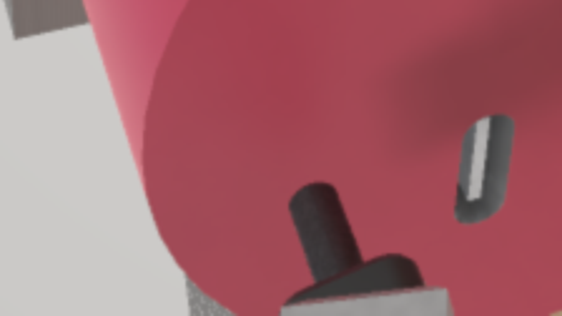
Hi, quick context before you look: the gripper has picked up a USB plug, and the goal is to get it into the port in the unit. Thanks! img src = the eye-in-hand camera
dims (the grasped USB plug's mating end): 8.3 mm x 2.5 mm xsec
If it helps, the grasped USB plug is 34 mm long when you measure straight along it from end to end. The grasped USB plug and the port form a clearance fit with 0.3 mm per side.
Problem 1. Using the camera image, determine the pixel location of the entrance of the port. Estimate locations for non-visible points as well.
[484, 170]
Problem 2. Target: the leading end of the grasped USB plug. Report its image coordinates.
[322, 227]
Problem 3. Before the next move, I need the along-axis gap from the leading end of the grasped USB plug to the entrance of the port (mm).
4.5
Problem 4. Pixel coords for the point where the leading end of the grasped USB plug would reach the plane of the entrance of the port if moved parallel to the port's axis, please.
[295, 160]
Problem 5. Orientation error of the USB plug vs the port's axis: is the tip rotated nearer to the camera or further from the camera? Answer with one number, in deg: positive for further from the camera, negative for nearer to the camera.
-1
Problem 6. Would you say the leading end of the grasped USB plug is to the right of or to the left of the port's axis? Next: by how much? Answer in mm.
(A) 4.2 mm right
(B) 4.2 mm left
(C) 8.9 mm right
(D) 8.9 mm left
D
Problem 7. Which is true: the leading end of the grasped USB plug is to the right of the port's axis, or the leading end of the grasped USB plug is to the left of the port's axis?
left
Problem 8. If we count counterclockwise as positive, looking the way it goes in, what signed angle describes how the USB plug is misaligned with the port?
15°
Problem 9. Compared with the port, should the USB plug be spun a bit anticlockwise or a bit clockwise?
clockwise
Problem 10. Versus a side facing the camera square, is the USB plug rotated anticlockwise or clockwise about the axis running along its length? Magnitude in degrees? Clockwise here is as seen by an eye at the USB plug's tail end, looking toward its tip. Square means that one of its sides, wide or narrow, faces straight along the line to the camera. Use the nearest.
0°
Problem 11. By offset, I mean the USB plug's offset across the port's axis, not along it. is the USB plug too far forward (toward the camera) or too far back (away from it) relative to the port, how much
too far forward, 8.3 mm
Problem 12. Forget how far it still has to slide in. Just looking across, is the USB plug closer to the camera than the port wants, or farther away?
closer
